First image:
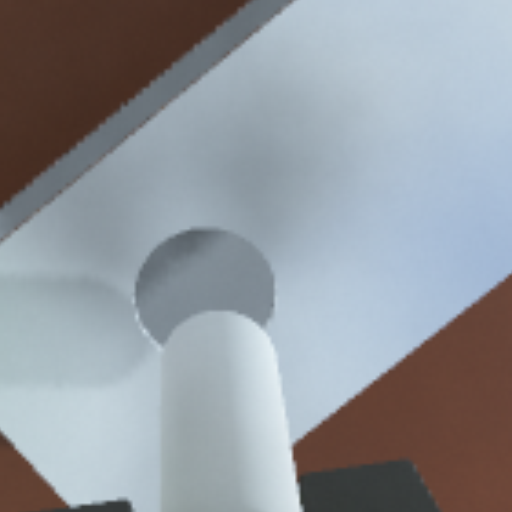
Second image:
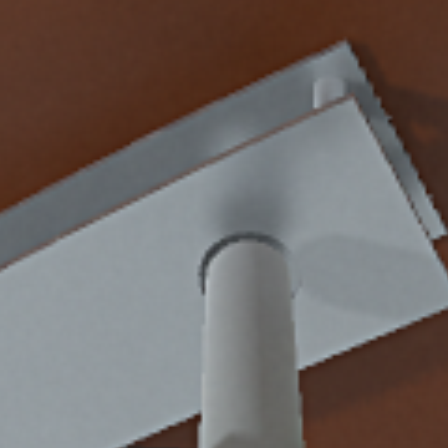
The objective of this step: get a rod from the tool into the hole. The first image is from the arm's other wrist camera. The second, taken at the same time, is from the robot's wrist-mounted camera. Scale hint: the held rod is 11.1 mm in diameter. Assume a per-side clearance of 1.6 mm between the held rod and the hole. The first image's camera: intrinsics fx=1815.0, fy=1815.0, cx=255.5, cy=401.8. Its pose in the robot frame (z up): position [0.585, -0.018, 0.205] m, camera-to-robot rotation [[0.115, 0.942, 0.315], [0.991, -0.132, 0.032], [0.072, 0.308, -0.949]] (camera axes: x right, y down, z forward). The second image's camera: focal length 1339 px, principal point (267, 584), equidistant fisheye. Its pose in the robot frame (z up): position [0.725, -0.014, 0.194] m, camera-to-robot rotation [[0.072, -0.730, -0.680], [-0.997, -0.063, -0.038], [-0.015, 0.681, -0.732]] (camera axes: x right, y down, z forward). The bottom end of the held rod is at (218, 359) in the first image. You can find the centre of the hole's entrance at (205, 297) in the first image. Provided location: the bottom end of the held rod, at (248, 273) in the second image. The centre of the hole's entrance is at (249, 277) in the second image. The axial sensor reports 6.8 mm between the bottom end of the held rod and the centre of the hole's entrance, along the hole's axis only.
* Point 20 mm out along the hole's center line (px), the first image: (216, 354)
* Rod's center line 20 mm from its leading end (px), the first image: (224, 438)
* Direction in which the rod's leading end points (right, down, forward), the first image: [-0.05, -0.36, 0.93]
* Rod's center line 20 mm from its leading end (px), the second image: (249, 346)
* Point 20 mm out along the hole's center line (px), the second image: (245, 354)
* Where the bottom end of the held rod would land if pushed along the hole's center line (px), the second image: (249, 249)
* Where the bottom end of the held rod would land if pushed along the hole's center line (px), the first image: (214, 340)
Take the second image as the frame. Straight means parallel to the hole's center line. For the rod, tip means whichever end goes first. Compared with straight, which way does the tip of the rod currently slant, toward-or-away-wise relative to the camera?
Away from the camera
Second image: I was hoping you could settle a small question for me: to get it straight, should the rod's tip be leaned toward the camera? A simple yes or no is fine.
Yes
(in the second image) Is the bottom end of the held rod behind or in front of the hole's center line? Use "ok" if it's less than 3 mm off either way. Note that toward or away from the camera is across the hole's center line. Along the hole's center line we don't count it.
In front
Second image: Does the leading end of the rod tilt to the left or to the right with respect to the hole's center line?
Left
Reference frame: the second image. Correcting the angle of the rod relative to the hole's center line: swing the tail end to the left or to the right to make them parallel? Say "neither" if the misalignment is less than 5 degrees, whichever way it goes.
neither
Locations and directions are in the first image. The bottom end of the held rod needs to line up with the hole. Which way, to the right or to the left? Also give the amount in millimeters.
0 mm
